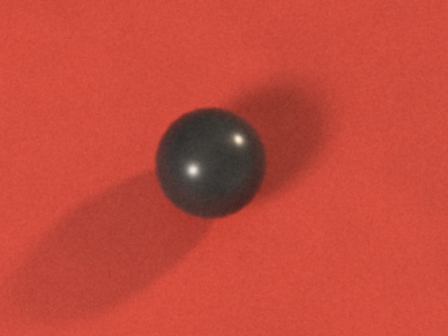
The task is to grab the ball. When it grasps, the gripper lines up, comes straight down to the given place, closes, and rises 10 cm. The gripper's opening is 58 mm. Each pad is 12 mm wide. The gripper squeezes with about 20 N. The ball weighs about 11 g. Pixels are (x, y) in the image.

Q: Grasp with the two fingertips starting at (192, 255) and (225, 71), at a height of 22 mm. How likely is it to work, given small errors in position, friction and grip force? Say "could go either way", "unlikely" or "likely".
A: could go either way
